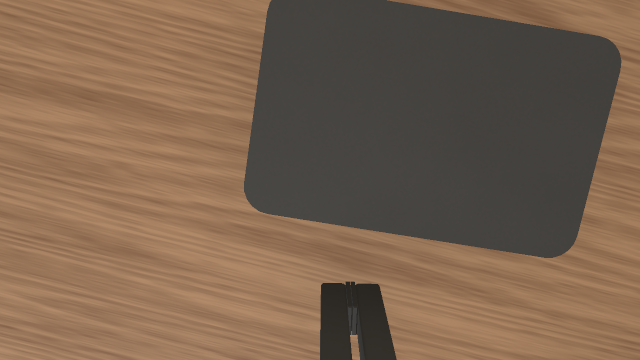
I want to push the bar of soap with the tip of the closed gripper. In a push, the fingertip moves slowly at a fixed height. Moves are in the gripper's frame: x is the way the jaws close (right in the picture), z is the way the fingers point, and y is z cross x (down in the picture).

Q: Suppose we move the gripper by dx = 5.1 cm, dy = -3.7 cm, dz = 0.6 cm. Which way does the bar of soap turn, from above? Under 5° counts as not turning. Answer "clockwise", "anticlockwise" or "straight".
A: anticlockwise
